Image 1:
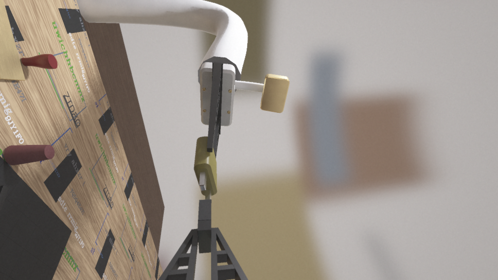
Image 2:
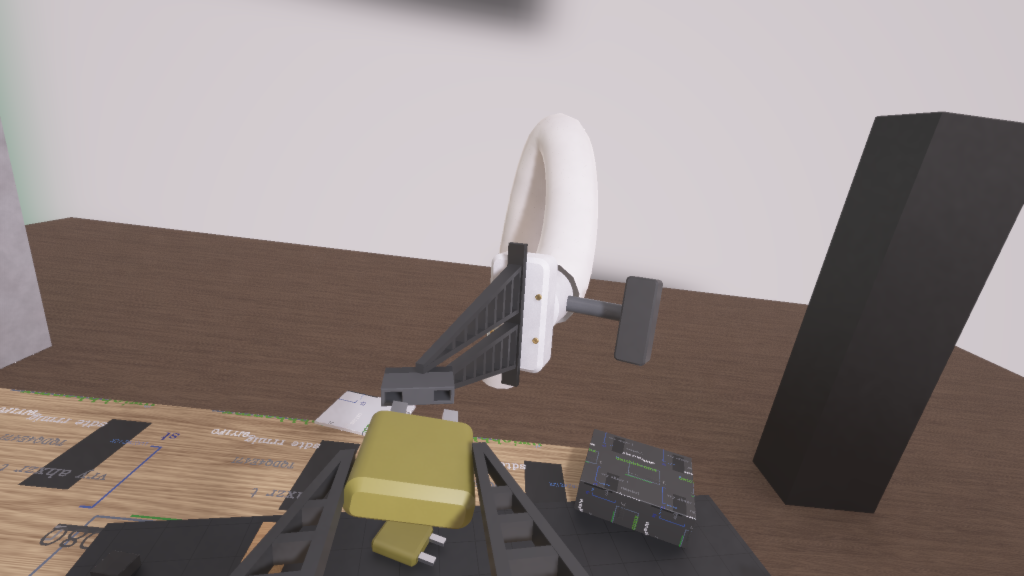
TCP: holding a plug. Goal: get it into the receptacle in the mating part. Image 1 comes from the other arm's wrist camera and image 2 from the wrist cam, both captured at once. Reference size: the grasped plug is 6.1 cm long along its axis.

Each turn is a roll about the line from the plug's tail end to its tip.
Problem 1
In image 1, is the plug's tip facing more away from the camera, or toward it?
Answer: Toward

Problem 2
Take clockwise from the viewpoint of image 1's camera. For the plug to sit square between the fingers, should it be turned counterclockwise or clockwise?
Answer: Clockwise

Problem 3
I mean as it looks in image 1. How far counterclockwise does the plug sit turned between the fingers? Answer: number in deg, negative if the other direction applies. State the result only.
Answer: 11
